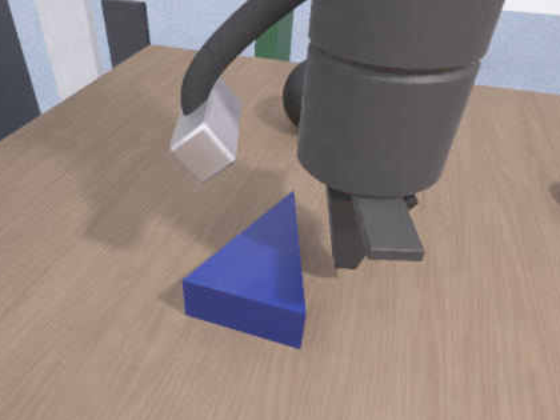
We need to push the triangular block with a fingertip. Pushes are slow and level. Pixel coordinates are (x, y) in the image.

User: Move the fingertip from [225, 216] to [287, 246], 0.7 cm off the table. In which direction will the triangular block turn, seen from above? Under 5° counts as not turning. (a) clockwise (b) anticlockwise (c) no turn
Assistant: a
